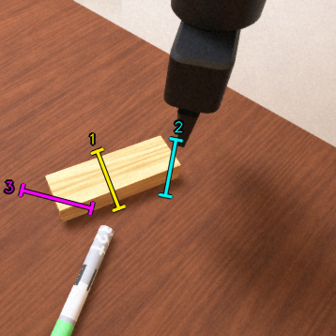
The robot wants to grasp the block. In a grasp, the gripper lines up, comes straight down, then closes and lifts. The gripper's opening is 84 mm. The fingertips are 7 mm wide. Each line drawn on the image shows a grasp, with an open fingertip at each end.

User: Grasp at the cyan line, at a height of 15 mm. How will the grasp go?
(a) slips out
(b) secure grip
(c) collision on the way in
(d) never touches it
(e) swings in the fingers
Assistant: a
